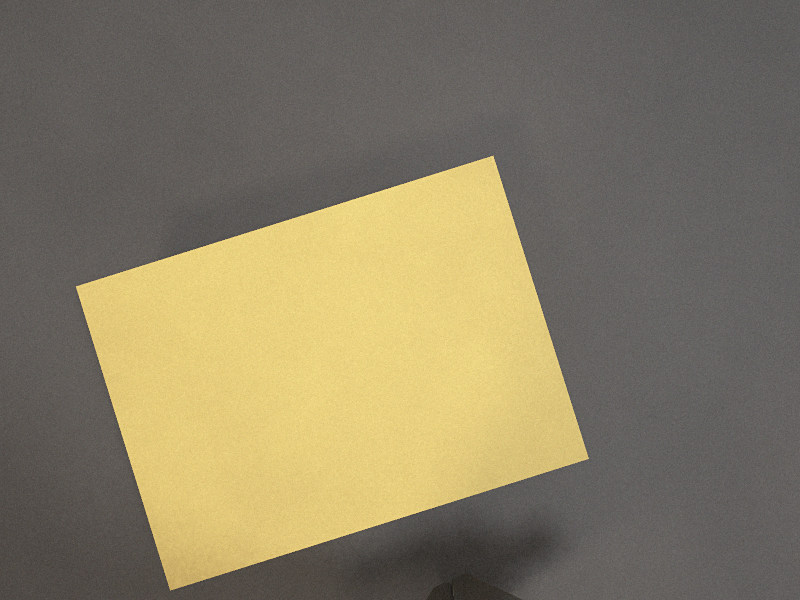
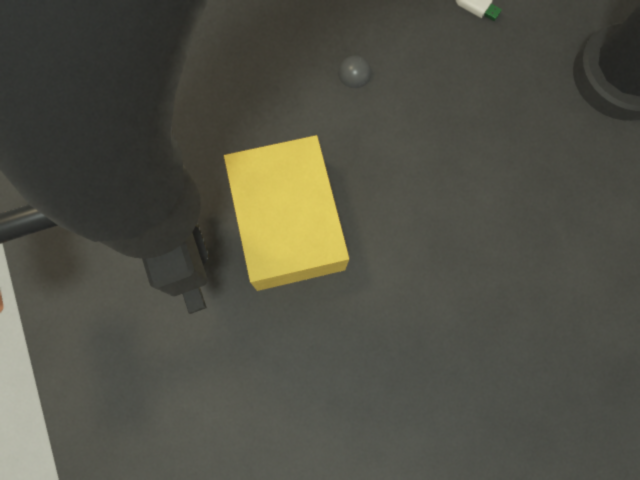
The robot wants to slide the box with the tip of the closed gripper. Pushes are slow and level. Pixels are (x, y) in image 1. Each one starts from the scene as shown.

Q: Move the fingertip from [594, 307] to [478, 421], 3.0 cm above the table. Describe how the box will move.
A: It slides, and turns clockwise by about 20° (seen from above).

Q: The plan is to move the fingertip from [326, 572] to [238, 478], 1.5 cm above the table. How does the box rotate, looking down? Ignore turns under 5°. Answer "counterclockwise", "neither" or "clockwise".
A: clockwise

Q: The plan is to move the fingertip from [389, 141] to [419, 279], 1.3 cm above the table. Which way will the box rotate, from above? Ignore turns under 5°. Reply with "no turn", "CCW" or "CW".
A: CW
